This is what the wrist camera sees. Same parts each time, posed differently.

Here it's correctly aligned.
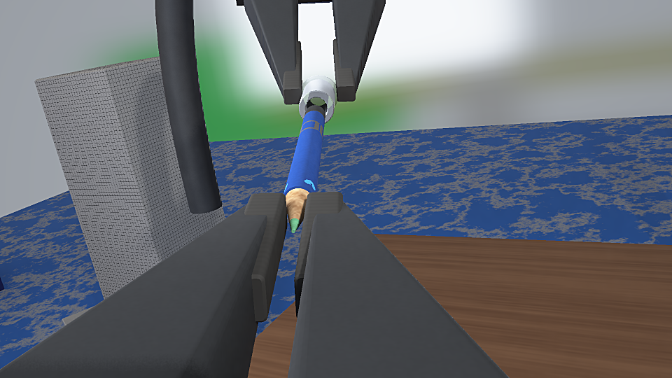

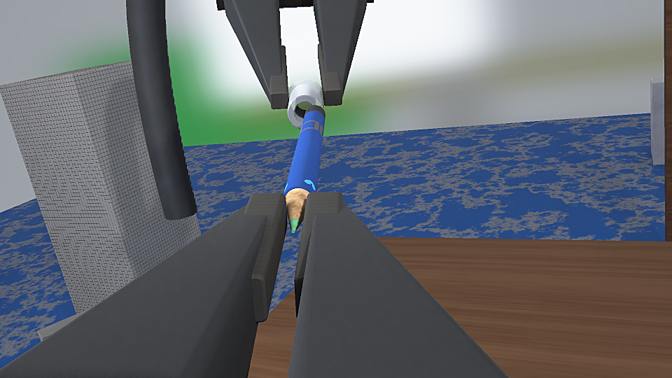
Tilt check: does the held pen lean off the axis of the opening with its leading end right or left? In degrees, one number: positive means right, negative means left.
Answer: 3
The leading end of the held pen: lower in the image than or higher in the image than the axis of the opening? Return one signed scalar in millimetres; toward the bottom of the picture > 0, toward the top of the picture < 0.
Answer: -1.6
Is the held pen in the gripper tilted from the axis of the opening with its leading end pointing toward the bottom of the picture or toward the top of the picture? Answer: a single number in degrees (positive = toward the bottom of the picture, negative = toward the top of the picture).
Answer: 0
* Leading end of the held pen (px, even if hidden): (315, 114)
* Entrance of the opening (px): (305, 112)
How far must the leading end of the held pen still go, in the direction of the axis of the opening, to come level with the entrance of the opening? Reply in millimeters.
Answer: Can't tell exactly when looking along the axis: about 0 to 23 mm. A look from the side would settle it.

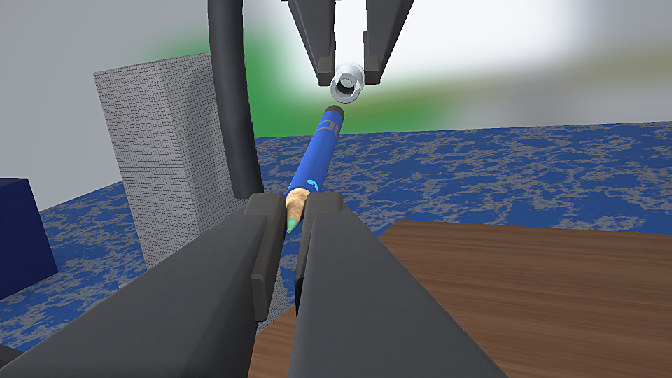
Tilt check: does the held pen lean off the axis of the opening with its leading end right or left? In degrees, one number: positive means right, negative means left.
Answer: 0
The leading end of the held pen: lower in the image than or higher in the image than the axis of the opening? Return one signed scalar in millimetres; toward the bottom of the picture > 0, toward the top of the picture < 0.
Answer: 0.0
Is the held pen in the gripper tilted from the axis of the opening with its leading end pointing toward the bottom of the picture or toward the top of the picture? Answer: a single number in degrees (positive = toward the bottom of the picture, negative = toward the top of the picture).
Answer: 0
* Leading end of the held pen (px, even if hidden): (334, 114)
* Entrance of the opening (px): (345, 88)
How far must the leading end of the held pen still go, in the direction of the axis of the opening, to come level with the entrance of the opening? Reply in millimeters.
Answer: Can't tell exactly when looking along the axis: about 39 to 68 mm. A look from the side would settle it.

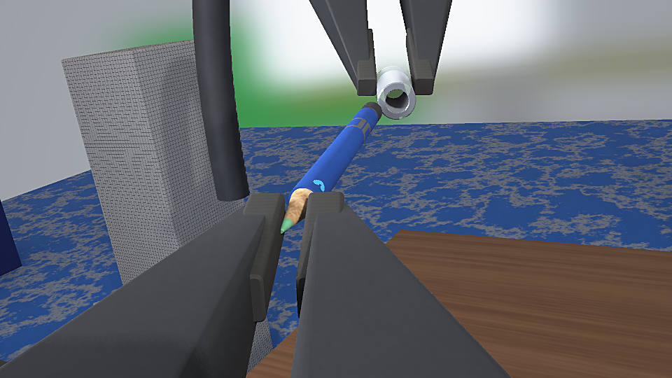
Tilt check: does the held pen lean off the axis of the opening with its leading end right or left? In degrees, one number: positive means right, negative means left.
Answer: 11
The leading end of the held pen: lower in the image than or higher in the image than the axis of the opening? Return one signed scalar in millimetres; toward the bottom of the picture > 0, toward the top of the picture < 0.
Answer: 3.7
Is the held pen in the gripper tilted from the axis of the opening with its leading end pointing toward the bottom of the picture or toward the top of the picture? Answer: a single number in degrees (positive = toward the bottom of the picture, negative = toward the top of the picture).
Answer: 0
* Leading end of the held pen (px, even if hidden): (372, 111)
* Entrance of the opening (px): (397, 101)
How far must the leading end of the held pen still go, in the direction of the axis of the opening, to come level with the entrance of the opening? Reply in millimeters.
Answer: Can't tell exactly when looking along the axis: about 0 to 12 mm. A look from the side would settle it.

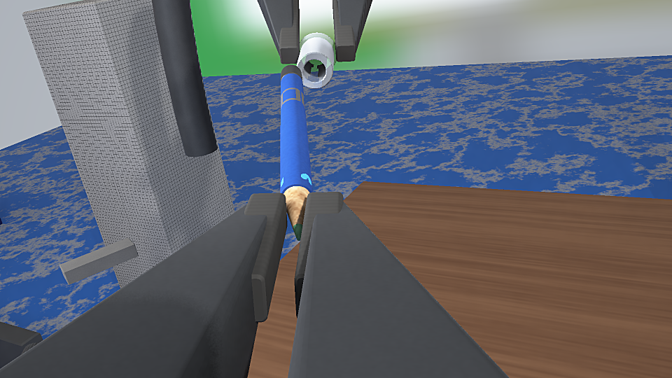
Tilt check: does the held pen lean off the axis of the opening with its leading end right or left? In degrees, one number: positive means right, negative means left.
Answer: -6
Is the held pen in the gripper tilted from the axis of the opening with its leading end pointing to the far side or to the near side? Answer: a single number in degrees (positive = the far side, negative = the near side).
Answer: -2
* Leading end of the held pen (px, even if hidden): (291, 74)
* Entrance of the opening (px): (314, 71)
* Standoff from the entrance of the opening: 6.9 mm
